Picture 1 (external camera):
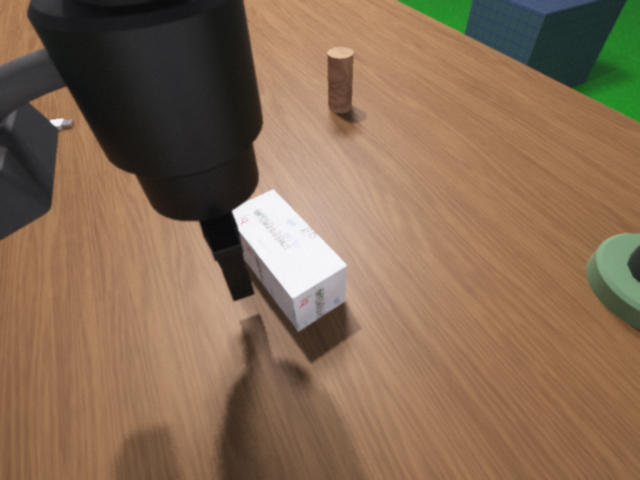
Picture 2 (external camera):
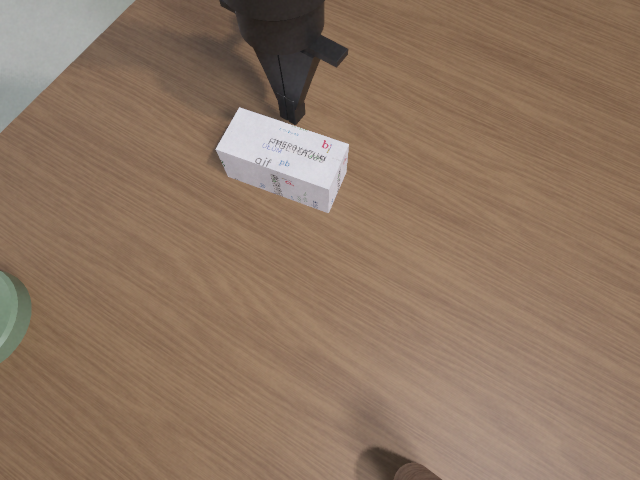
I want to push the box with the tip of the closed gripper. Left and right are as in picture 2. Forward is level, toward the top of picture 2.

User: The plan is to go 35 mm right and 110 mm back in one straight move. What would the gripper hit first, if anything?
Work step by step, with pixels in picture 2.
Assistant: Path of the gripper's tip: [292, 115] to [331, 223]
Height above the table: 30 mm to 30 mm
After 16 mm, a finger hits the box at [302, 128].
Answer: The box
